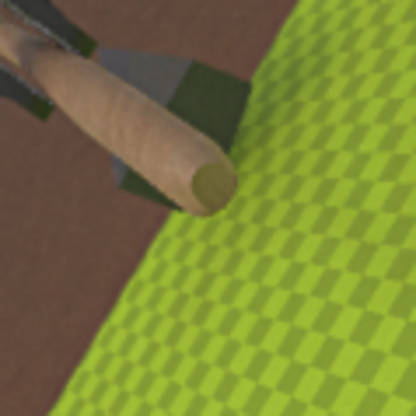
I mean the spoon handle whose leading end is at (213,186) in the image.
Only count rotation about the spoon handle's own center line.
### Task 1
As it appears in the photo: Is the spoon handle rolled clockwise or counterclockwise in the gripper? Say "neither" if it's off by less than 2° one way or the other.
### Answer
clockwise
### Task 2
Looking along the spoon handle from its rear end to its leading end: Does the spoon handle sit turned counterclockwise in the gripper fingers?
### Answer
yes
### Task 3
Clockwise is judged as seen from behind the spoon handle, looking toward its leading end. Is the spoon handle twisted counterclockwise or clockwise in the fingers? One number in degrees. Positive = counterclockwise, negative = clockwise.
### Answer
12
